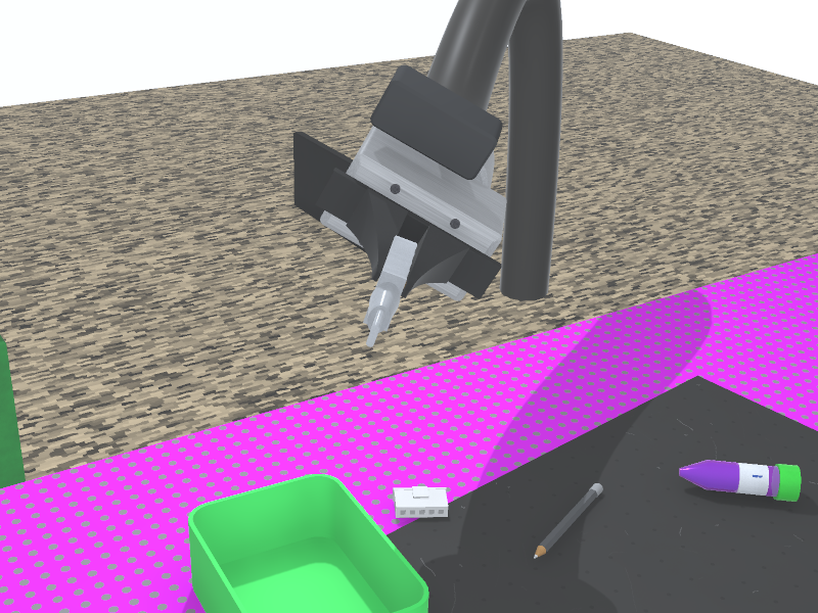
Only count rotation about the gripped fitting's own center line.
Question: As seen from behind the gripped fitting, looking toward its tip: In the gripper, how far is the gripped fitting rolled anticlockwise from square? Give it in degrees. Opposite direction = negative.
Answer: -10
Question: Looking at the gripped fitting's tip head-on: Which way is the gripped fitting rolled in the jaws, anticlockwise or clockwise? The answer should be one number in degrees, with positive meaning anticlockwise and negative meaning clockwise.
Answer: +10
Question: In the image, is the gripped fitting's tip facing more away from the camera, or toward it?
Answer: toward
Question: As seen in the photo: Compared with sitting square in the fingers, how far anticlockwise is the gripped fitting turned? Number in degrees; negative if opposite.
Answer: +10
